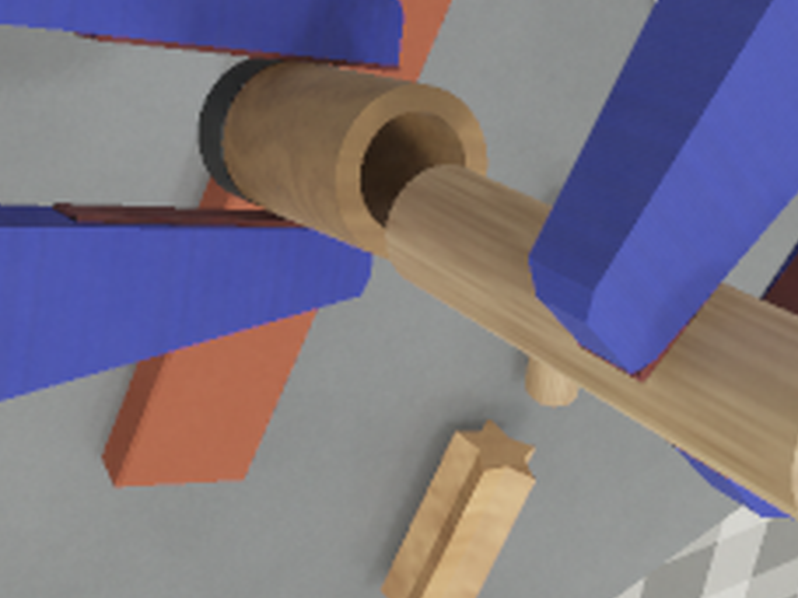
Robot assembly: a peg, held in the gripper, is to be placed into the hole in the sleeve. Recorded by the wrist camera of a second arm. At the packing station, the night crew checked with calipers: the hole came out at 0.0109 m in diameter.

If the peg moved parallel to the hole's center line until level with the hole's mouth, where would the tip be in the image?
(368, 199)

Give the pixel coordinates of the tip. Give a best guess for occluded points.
(433, 221)

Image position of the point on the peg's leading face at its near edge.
(395, 210)

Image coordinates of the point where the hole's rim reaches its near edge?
(363, 156)

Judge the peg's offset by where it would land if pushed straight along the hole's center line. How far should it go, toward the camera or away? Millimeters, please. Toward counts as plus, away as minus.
-3.7 mm

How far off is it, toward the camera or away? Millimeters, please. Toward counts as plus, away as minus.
+3.7 mm

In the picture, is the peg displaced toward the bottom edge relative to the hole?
Yes

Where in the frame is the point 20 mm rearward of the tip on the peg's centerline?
(590, 305)

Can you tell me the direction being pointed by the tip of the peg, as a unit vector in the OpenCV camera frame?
[-0.51, -0.18, 0.84]

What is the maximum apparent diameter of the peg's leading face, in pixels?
96

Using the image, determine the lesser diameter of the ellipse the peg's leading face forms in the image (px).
77

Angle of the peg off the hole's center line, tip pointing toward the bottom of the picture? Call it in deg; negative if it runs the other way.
-5

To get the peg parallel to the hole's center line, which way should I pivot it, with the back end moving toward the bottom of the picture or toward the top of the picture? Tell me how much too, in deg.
5 deg up

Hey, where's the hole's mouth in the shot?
(414, 173)
